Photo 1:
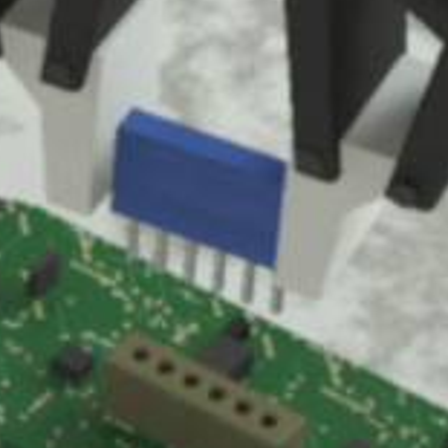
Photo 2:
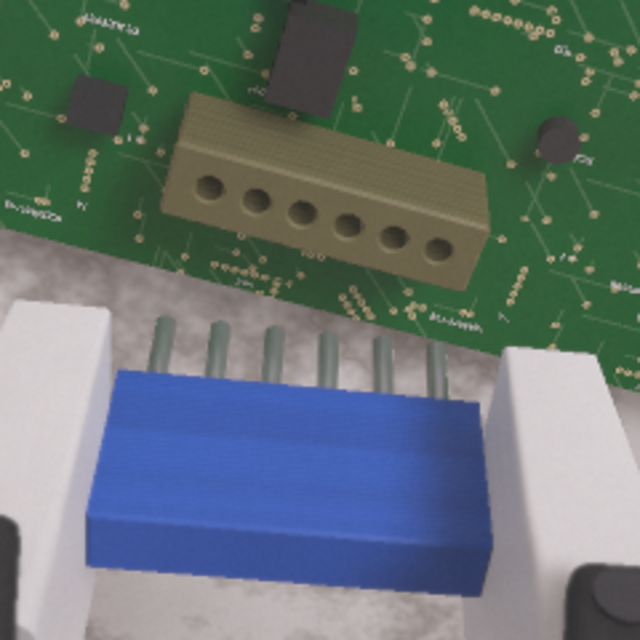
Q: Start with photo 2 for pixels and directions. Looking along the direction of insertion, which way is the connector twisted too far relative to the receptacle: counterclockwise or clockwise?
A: counterclockwise
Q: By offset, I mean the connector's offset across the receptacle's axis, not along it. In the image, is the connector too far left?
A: Yes
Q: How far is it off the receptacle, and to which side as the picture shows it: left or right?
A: 1.2 mm to the left
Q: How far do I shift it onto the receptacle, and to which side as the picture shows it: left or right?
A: 1.2 mm to the right
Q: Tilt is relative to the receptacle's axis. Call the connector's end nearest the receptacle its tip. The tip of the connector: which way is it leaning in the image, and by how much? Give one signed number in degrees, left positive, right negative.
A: 2°
